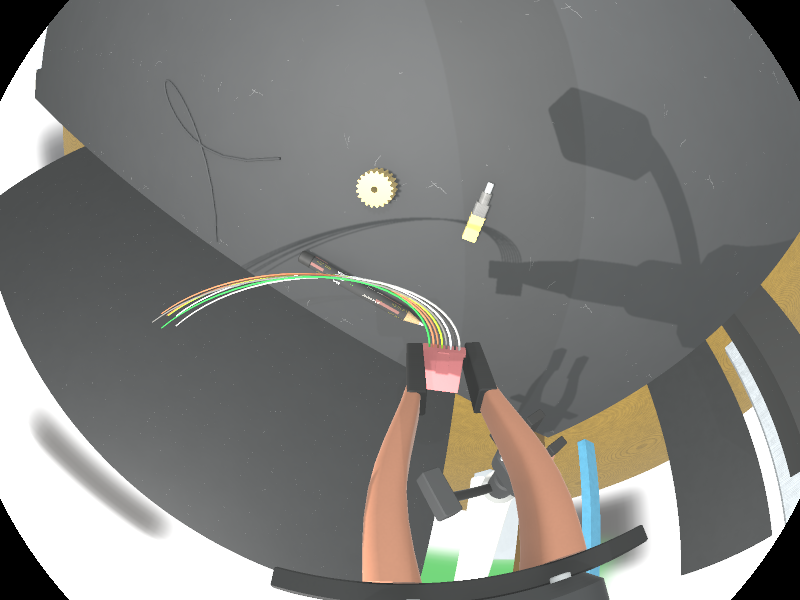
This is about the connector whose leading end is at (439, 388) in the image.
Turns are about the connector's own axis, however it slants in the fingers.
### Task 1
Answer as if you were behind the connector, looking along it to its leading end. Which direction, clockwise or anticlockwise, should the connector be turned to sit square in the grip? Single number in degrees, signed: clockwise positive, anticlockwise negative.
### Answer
-12.7

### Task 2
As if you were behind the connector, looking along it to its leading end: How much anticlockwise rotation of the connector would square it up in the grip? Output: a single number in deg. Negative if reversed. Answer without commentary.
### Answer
12.7
